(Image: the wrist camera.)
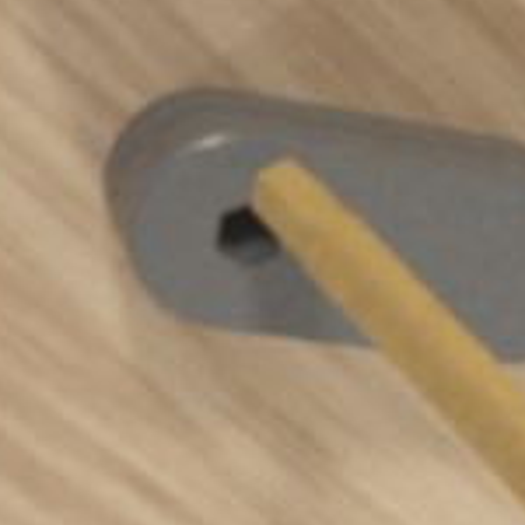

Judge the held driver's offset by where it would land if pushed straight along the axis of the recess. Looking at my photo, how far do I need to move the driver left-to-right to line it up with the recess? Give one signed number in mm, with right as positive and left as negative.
-4.3 mm
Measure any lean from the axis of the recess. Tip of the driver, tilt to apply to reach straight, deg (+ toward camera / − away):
-8°
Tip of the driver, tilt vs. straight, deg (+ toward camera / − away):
8°
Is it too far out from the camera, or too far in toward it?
Too far in toward the camera, 5.1 mm.
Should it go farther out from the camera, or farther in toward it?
Farther out from the camera, 5.1 mm.
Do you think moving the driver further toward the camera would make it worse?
Yes
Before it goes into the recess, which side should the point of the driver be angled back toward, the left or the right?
It should be angled back toward the right.
